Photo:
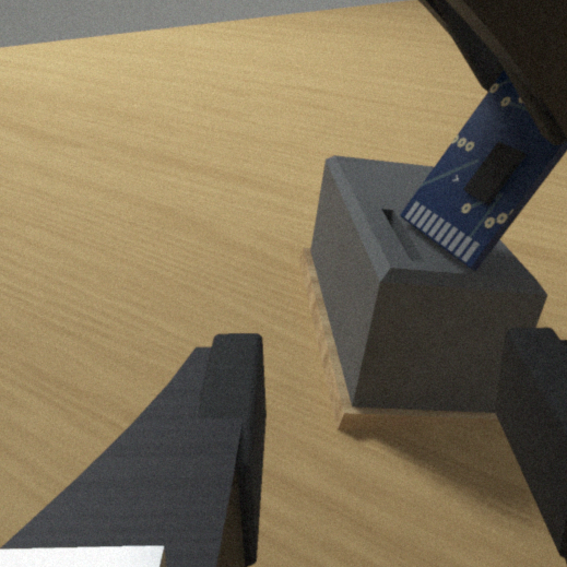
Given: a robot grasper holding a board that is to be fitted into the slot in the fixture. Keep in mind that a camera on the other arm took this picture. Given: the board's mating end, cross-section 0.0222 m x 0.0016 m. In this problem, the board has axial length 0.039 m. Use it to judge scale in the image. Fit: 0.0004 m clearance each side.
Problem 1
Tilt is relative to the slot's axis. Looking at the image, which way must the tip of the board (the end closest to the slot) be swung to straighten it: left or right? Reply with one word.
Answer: right
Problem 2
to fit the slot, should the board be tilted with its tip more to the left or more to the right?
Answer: right
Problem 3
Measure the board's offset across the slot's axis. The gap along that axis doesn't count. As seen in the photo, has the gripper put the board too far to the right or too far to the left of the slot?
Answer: It has put it too far to the right.
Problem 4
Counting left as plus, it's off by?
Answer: -6.1 mm
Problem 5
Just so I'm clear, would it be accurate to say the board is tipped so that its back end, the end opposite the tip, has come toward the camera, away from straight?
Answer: No
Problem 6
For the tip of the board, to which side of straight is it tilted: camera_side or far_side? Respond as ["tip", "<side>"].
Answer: ["tip", "camera_side"]
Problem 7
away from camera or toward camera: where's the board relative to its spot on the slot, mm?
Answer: toward camera, 3.8 mm
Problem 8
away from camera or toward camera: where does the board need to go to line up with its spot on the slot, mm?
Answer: away from camera, 3.8 mm
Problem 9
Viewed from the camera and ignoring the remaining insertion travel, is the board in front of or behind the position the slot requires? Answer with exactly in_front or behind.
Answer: in_front
